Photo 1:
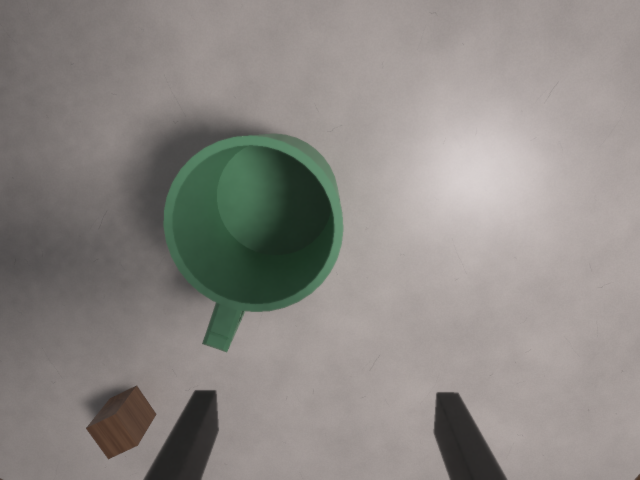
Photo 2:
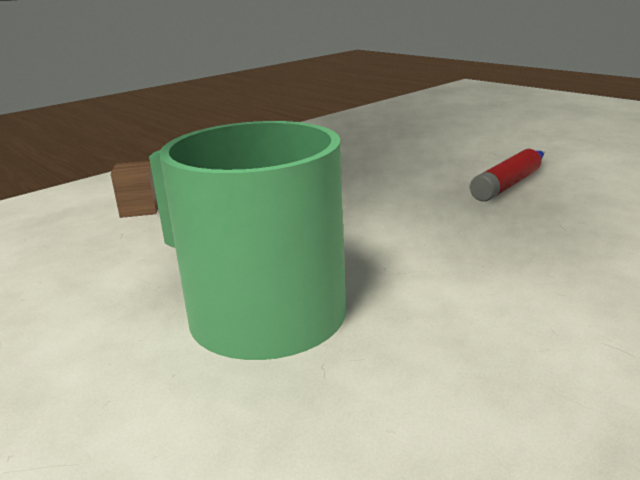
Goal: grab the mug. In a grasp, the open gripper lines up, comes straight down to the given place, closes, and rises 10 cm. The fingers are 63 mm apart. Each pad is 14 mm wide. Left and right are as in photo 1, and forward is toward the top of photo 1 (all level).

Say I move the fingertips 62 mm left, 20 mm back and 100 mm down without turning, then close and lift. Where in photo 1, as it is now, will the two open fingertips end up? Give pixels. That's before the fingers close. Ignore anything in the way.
(146, 328) and (267, 329)

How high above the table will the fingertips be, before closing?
37 mm

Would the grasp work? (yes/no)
no

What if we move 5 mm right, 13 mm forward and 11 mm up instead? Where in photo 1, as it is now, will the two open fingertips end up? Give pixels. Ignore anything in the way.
(225, 392) and (467, 394)
